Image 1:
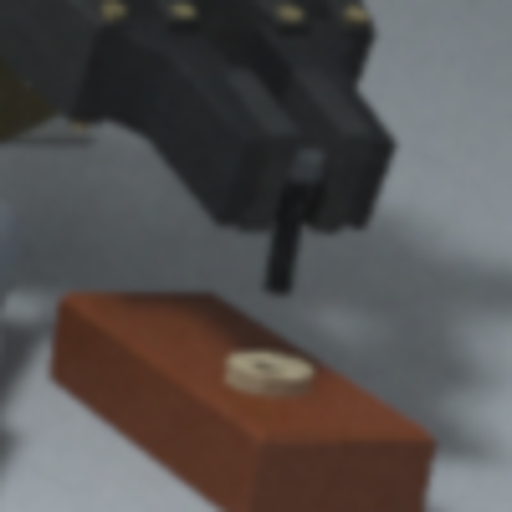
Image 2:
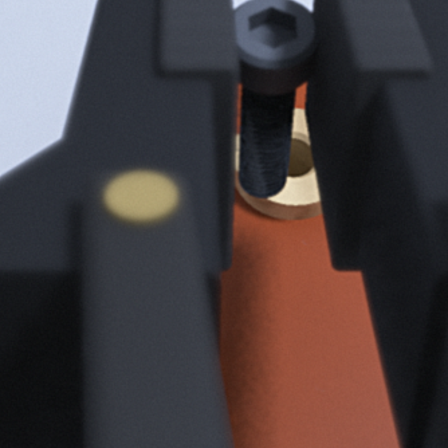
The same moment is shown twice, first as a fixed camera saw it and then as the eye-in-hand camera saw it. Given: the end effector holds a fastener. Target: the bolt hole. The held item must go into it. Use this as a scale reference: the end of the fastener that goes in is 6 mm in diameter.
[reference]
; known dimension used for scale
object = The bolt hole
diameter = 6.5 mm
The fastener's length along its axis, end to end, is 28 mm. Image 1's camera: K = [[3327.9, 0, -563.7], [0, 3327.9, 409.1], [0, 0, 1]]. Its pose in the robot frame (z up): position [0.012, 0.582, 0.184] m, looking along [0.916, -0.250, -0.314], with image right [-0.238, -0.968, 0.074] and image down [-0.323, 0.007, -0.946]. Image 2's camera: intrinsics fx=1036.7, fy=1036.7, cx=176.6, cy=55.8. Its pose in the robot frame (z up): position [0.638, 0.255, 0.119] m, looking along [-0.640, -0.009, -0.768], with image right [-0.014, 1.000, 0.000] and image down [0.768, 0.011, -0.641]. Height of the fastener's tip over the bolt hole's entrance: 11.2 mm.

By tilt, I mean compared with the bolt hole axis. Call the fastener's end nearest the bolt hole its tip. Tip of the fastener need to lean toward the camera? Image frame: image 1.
No
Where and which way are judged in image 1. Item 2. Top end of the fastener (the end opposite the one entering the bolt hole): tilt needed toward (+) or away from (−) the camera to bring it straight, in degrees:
2°
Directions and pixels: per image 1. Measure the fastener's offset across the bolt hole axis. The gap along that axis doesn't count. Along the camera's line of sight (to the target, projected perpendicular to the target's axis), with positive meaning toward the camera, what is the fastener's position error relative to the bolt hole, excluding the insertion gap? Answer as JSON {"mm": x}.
{"mm": -12.2}
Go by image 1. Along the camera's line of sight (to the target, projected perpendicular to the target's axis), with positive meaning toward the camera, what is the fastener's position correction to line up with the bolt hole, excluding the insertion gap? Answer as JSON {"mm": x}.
{"mm": 12.2}
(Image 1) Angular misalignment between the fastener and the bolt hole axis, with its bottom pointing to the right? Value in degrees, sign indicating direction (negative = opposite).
-1
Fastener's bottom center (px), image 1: [276, 292]
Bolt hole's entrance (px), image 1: [270, 365]
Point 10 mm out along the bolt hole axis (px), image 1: [278, 315]
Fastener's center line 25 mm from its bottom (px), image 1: [297, 166]
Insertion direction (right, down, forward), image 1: [-0.07, 0.95, 0.31]
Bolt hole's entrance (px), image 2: [291, 154]
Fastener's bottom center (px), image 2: [262, 178]
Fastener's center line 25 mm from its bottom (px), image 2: [271, 46]
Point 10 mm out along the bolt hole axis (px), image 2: [298, 109]
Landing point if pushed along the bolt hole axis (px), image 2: [256, 226]
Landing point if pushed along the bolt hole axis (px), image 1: [267, 347]
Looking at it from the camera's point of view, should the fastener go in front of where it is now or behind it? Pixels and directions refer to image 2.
behind
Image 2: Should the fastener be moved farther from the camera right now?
Yes
